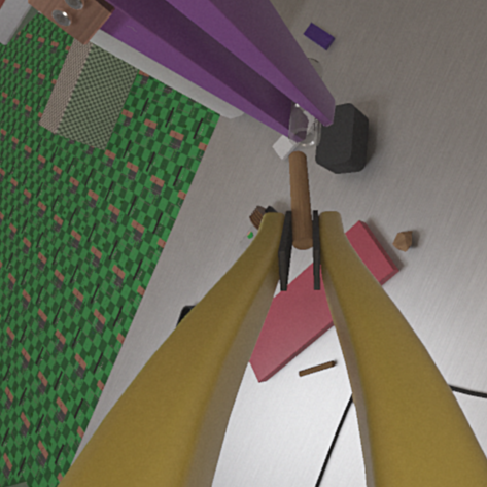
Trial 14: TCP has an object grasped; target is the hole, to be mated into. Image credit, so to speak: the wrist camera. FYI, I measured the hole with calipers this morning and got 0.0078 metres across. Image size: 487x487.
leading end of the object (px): (297, 157)
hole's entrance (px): (304, 138)
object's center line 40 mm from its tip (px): (303, 240)
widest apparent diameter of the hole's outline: 20 px
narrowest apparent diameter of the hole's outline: 13 px
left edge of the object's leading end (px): (288, 157)
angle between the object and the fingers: 30°
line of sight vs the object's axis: 40°
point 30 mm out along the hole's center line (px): (300, 201)
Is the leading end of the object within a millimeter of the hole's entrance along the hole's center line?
no
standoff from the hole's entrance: 11 mm
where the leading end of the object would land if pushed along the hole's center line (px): (299, 135)
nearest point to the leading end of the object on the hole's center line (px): (302, 161)
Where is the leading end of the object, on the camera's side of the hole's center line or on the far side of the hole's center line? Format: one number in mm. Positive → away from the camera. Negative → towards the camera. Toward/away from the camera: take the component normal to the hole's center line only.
-2
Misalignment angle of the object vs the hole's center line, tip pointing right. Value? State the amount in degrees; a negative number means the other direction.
-5
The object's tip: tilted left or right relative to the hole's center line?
left
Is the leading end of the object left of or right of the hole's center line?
left
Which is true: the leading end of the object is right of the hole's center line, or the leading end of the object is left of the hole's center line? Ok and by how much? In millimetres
left, 2 mm
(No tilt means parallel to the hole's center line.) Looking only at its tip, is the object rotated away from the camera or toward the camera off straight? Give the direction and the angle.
Away from the camera, 11°
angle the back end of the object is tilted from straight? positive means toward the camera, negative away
+11°
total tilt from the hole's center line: 12°
